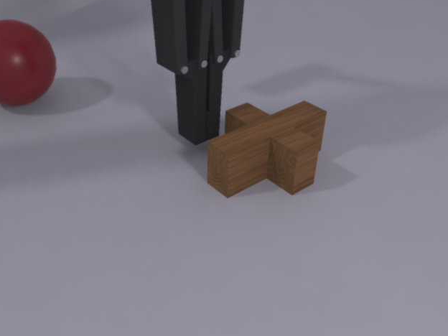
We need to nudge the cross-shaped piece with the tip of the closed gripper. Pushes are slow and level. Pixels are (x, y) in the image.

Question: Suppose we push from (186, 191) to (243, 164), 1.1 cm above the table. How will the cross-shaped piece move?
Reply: It slides along with almost no turn.
